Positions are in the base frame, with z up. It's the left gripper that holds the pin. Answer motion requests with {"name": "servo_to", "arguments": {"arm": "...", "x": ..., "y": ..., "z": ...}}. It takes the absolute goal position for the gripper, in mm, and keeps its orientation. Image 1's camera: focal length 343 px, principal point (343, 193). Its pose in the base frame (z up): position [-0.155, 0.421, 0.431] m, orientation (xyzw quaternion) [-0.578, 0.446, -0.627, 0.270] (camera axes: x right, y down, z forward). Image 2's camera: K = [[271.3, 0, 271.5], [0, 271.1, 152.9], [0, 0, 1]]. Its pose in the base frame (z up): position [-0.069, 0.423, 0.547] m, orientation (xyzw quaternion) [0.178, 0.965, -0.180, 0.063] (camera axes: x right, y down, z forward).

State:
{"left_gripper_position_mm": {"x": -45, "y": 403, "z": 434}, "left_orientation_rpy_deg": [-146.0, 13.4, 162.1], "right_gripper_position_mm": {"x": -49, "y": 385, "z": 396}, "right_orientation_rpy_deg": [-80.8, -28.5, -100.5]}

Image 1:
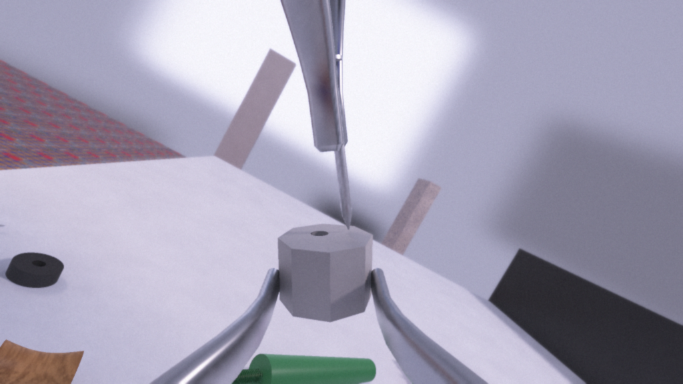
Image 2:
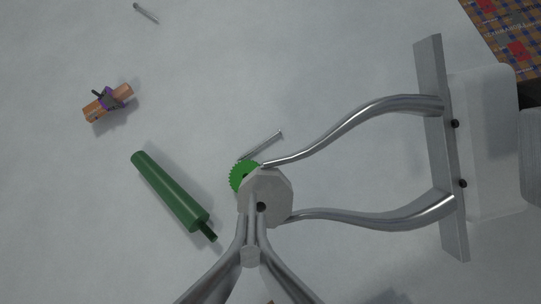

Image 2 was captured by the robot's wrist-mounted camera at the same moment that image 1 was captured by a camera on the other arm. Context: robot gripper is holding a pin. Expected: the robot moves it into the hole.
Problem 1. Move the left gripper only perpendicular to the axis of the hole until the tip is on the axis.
{"name": "servo_to", "arguments": {"arm": "left", "x": -45, "y": 412, "z": 429}}

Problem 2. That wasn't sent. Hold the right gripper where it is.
{"name": "servo_to", "arguments": {"arm": "right", "x": -49, "y": 385, "z": 396}}

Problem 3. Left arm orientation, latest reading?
[-146.0, 13.4, 162.1]
